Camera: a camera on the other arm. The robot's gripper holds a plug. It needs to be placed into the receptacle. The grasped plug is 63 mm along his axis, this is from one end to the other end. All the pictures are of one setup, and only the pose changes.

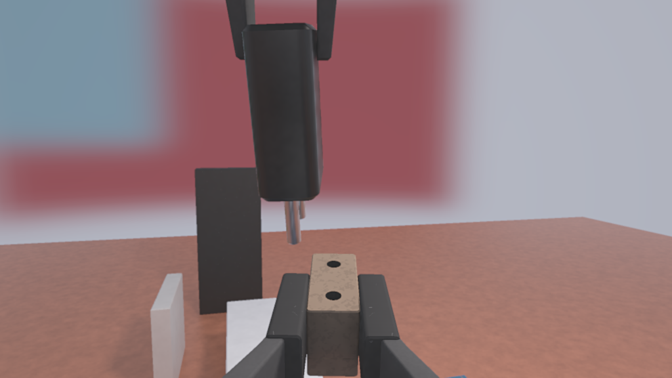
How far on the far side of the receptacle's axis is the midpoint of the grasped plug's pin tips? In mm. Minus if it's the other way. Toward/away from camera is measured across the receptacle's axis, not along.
8.8
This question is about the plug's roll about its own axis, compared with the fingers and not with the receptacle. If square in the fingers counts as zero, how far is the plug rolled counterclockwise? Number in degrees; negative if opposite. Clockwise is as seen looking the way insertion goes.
-3
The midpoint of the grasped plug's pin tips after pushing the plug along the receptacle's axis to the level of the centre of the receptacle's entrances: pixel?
(298, 265)
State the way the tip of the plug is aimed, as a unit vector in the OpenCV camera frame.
[0.03, 0.94, 0.34]

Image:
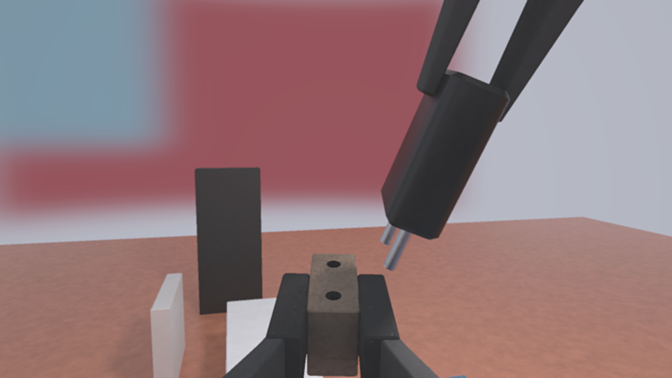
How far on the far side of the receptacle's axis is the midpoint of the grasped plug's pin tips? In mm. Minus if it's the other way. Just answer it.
12.0
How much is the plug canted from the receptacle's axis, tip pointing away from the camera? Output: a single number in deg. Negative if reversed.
-2
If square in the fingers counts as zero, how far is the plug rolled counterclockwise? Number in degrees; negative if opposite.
0
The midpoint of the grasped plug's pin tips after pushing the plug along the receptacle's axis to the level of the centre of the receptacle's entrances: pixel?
(386, 263)
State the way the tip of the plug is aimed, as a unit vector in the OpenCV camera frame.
[-0.36, 0.88, 0.30]

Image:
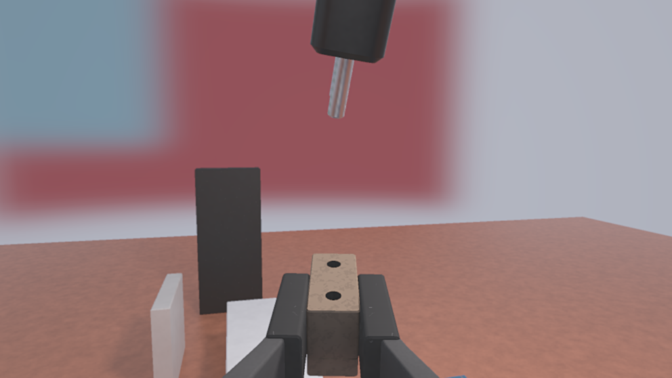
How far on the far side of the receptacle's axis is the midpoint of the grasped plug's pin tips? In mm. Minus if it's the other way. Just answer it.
0.0
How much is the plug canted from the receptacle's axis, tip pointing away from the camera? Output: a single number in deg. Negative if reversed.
7
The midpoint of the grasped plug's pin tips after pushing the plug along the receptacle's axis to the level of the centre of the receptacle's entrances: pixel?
(333, 278)
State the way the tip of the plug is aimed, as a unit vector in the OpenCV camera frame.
[-0.17, 0.88, 0.44]

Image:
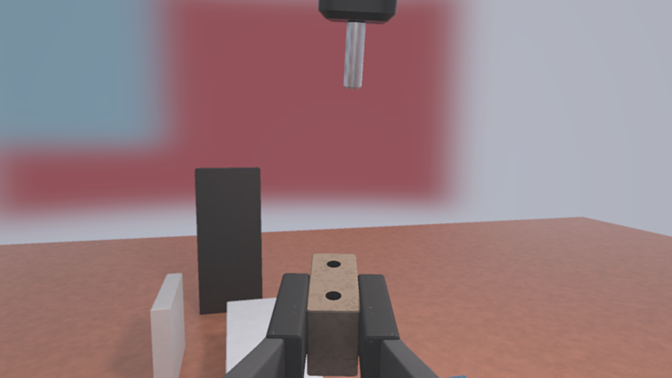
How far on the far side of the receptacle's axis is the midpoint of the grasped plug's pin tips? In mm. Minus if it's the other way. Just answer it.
-3.0
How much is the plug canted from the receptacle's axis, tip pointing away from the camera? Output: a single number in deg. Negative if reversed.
0
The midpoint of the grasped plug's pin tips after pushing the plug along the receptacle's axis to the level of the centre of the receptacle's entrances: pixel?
(347, 284)
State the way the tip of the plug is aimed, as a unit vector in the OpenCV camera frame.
[-0.05, 0.94, 0.34]

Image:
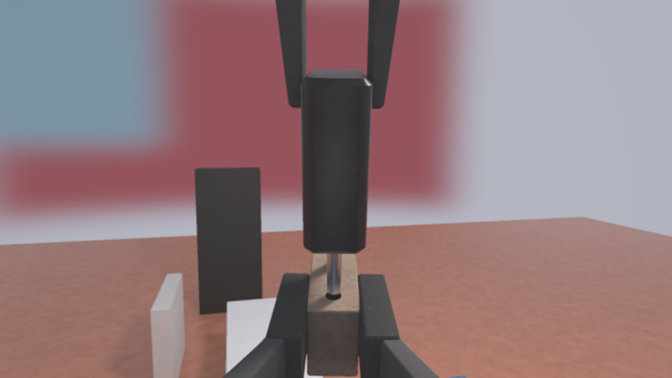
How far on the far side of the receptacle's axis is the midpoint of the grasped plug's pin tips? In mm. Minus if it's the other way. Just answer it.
0.0
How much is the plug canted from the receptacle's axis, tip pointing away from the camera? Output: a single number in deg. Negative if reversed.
0
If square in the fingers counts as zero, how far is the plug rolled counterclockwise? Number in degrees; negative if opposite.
0
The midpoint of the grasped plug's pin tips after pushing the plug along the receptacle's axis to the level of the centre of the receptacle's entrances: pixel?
(334, 278)
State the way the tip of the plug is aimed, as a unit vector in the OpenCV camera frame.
[-0.01, 0.94, 0.34]

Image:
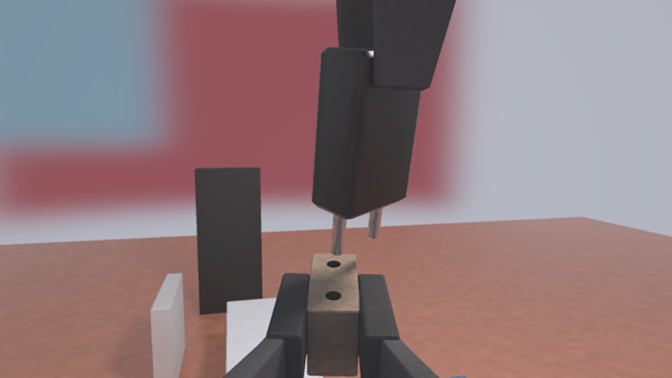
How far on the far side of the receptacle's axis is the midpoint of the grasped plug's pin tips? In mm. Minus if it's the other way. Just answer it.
10.3
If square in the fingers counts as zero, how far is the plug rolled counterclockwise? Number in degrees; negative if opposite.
31
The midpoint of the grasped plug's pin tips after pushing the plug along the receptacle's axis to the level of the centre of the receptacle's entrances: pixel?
(355, 263)
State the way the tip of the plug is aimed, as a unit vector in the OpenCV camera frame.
[-0.08, 0.94, 0.34]

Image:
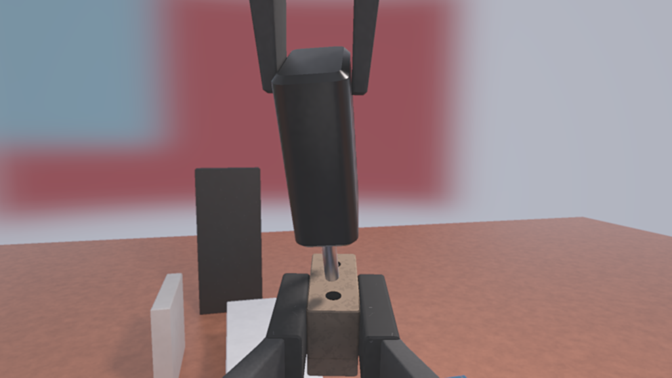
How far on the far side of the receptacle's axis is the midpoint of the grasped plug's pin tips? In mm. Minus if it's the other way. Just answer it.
1.9
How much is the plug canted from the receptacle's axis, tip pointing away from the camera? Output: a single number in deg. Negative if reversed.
10
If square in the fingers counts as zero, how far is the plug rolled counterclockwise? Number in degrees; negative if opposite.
0
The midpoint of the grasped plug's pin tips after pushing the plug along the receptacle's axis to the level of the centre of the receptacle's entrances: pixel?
(333, 275)
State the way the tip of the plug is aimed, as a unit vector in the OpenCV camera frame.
[0.08, 0.87, 0.49]

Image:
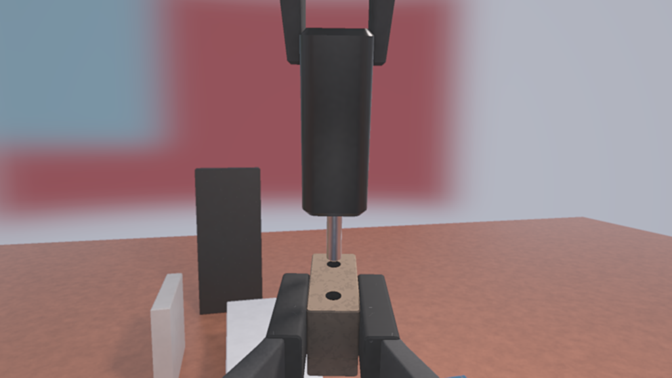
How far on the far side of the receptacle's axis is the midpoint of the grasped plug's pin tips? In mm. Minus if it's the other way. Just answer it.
0.0
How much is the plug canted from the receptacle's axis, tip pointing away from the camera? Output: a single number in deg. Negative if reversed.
0
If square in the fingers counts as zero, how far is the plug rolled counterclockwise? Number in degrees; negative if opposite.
0
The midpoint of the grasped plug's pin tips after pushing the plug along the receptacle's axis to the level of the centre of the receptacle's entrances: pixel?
(333, 278)
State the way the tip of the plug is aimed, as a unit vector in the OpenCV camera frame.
[-0.01, 0.94, 0.34]
